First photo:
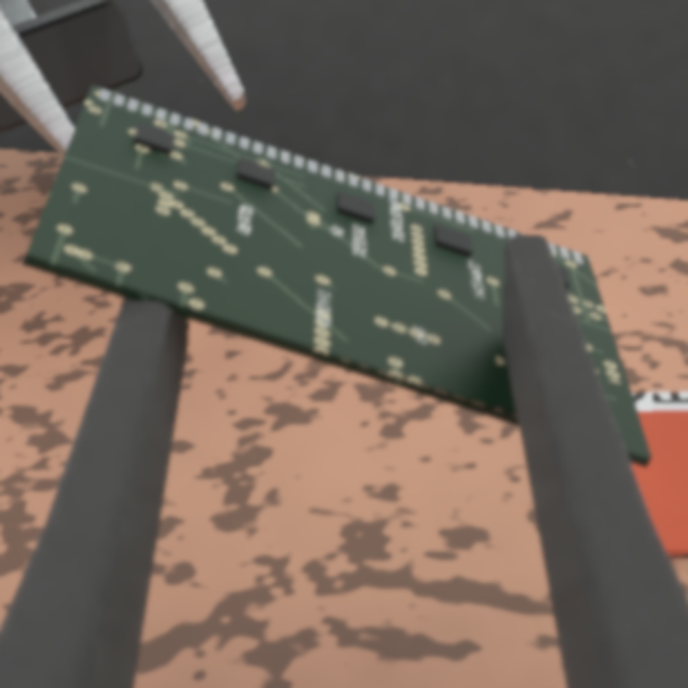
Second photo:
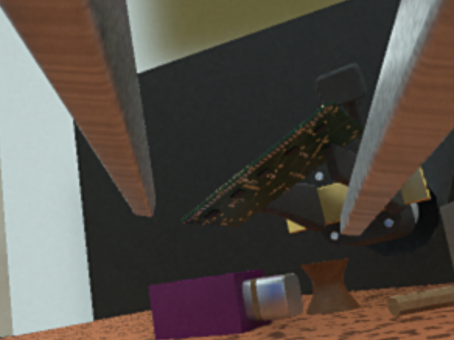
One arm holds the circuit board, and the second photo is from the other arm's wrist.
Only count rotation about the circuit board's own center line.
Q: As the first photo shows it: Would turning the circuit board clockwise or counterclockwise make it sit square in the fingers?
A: Counterclockwise

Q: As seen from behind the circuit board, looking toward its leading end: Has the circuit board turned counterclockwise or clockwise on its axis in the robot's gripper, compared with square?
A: Clockwise

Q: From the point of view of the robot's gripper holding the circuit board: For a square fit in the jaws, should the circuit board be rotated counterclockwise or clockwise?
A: Counterclockwise
